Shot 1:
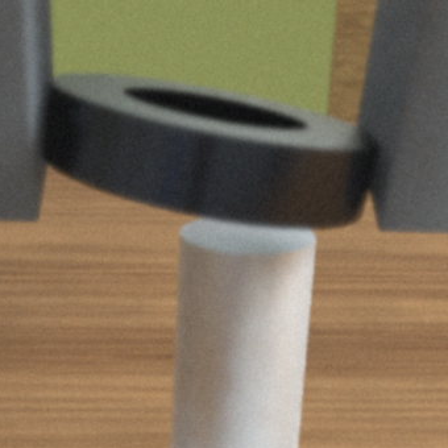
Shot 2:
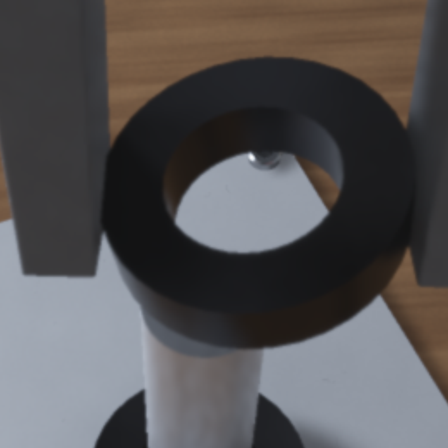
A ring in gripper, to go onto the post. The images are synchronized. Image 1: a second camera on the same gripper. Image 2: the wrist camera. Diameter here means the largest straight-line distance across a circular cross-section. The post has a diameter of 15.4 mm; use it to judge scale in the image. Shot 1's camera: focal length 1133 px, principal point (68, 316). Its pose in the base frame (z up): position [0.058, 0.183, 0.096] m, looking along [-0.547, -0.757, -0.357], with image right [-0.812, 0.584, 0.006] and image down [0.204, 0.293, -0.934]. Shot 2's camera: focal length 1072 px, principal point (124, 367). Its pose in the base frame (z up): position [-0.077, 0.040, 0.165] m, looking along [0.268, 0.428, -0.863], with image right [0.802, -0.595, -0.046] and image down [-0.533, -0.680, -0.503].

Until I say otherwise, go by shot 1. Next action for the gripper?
Swing the ring's top 9 degrees left and 3 degrees closer to the camera, pivoting on its lower end. Move the ring 5.5 mm right and 7.0 mm farther from the camera. Then slide it straight on.
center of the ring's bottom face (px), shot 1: (199, 181)
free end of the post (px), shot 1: (247, 233)
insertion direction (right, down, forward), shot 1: [-0.01, 0.93, 0.36]
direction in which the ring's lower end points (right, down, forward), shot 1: [-0.17, 0.93, 0.32]
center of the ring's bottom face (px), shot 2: (258, 219)
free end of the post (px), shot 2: (204, 302)
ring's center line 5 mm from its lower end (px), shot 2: (254, 193)
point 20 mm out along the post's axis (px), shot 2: (208, 194)
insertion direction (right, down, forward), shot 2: [0.05, 0.50, 0.86]
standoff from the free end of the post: 7.6 mm
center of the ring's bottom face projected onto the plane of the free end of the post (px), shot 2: (254, 258)
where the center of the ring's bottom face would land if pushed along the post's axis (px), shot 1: (196, 249)
